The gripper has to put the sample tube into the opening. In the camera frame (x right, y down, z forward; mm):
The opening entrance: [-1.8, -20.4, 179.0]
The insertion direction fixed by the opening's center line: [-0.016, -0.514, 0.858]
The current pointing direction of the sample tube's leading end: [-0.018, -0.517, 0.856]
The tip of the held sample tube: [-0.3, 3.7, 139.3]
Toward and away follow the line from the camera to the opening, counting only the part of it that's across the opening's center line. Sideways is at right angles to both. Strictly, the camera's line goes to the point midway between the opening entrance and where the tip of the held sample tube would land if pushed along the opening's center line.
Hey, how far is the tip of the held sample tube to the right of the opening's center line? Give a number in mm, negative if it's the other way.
1
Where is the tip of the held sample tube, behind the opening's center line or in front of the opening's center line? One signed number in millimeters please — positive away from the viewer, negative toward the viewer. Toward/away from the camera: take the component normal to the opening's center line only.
0
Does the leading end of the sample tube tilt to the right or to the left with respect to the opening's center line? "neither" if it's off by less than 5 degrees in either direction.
neither
